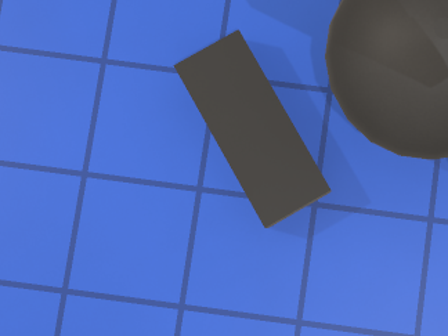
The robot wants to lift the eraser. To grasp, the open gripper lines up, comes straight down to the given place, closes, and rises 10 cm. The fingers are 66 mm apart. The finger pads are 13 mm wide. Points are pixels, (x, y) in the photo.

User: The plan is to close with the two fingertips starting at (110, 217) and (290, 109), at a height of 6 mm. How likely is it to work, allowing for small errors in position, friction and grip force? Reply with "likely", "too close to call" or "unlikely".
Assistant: too close to call
